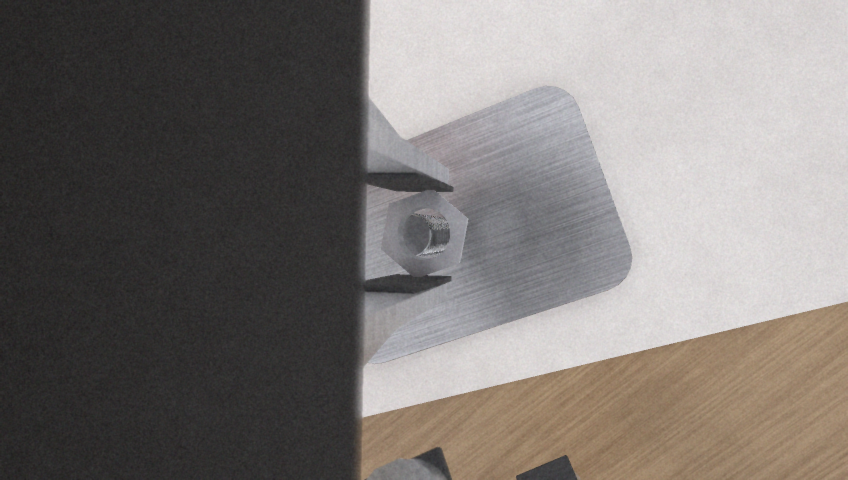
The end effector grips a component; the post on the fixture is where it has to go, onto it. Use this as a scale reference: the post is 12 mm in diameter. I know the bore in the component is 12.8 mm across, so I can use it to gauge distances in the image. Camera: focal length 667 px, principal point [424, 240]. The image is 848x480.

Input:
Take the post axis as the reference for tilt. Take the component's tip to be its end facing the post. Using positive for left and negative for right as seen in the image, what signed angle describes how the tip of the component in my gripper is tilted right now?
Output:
8°
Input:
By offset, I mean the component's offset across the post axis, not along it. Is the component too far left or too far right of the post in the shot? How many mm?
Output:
Right, 5.7 mm
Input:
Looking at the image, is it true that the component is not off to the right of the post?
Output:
No
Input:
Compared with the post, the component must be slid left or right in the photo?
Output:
Left
